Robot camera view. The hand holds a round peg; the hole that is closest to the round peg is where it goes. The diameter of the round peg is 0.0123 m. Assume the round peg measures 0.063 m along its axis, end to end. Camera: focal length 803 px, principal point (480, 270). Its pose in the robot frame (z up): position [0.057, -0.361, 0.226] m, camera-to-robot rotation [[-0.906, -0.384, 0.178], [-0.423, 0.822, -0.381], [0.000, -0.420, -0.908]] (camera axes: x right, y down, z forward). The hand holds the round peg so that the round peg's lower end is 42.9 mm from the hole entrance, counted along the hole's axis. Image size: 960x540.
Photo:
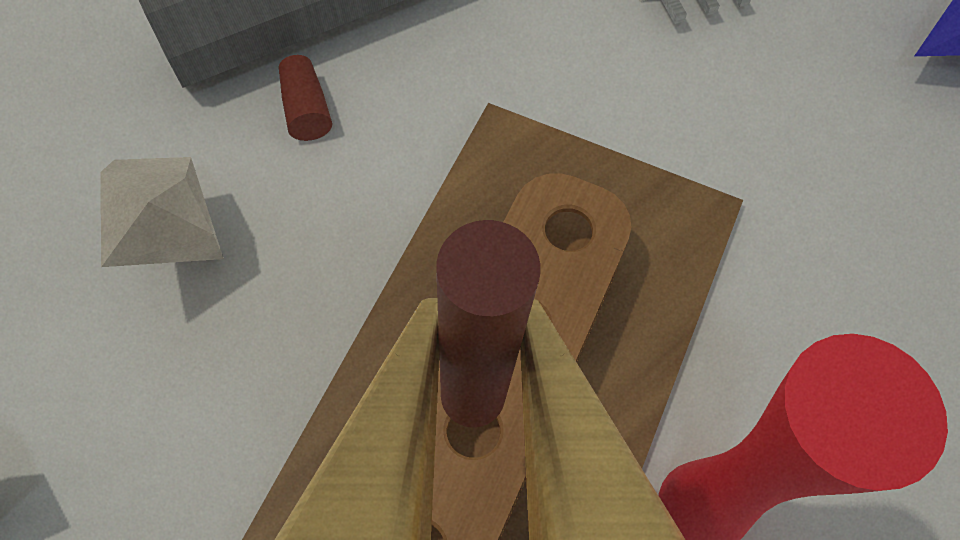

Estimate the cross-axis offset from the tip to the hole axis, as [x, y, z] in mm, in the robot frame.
[1.8, -3.3, 0.0]
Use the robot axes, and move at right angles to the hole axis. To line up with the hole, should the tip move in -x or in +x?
+x
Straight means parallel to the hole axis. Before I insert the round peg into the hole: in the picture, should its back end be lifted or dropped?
Lifted
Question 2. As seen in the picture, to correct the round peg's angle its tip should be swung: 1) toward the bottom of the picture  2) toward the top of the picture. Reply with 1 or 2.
1
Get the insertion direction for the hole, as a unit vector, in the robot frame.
[0.00, 0.00, -1.00]
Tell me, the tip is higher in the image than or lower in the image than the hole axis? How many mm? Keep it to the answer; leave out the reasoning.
lower, 3.7 mm
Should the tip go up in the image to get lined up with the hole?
yes
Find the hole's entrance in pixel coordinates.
(473, 429)
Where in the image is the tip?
(473, 395)
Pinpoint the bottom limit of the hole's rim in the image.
(473, 456)
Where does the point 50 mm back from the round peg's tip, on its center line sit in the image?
(483, 305)
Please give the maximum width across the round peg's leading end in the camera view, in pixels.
64 px
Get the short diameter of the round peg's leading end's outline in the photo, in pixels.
63 px
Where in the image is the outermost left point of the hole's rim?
(446, 429)
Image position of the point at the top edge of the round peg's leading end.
(473, 363)
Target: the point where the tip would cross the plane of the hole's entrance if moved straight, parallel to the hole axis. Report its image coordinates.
(474, 445)
